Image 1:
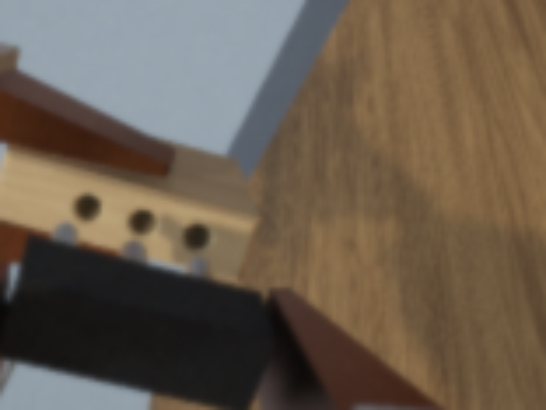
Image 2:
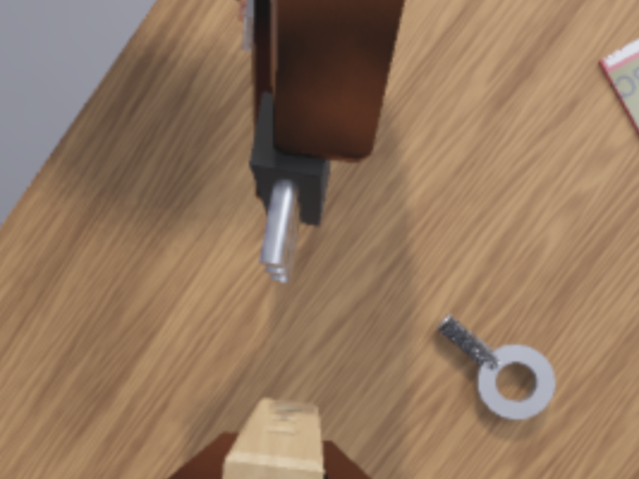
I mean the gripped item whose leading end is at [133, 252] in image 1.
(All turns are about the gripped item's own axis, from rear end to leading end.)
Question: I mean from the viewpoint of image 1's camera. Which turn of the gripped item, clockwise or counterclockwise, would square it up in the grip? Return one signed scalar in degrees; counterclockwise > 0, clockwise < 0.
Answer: +11
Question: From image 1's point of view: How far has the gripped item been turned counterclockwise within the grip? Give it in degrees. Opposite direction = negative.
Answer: -11
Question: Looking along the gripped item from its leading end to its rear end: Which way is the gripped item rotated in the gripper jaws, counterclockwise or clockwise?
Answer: Counterclockwise
